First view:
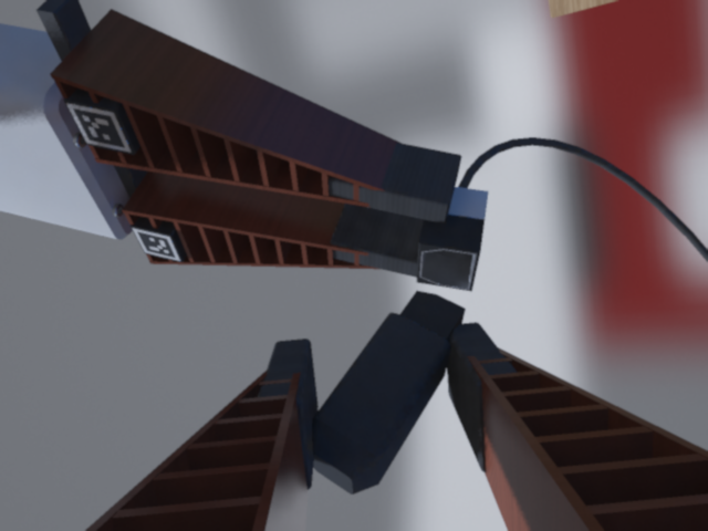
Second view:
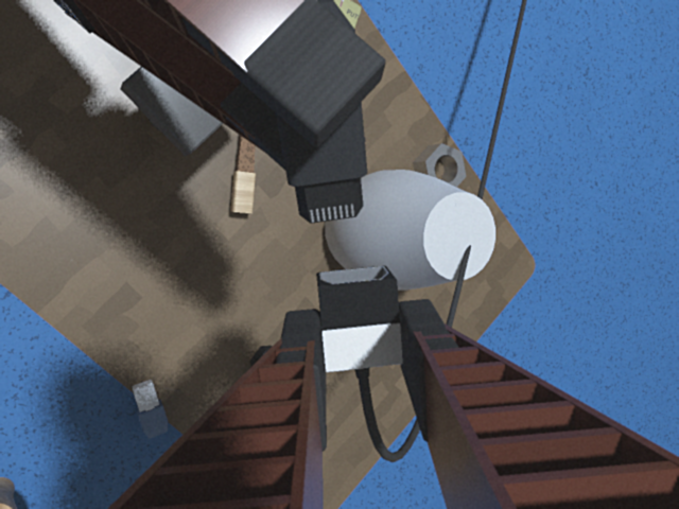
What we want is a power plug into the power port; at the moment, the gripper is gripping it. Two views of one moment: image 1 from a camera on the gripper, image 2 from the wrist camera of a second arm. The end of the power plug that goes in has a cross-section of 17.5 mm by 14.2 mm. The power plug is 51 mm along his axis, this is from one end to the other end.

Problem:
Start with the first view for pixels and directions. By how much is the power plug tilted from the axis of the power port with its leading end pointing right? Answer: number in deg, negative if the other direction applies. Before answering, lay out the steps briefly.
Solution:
Leading end at [438, 314]
50 mm back along its center line: [335, 469]
If it were straight, that would be at [406, 502]
The difference has a component of 75.8 px left
At about 4.42 px/mm, that's 75.8 / 4.42 = 17.1 mm
Its tail end leans asin(17.1 / 50) = 20° that way, so its leading end points right
Answer: 20
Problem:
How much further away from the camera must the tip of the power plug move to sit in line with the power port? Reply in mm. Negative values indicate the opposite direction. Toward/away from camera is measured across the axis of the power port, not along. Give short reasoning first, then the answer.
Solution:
The first view: leading end at [438, 314], power port at [446, 268]
The second view: leading end at [331, 208], power port at [354, 275]
Let g be the gap along the axis, d the offset away from the first view's camera, and s the offset to the right in the first view
s ≈ -0.1 mm
In the first view it looks 12.6 mm out along the axis: 0.81 g + 0.58 d = 12.6
In the second view it looks -4.8 mm across the axis (right is positive): 1.0 d - 0.06 s = -4.8
Solving: g = 19.0 mm, d = -4.8 mm
Answer: 4.8
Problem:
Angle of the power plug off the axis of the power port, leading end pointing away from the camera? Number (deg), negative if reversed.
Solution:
3
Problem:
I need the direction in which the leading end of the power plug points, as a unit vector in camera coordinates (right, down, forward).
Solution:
[0.55, -0.67, 0.50]
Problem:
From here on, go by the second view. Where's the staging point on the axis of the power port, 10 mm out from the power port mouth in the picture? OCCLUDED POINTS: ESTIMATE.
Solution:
[351, 239]
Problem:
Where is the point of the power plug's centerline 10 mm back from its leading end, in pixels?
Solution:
[326, 174]
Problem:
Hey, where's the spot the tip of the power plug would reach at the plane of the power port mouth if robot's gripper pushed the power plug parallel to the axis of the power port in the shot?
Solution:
[337, 276]
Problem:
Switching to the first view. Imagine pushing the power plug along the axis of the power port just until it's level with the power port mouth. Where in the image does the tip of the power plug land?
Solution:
[447, 259]
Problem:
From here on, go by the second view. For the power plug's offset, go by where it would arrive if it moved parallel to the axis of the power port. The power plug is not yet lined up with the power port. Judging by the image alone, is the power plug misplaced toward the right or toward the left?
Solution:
Toward the left
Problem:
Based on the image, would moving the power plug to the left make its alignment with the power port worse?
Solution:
Yes
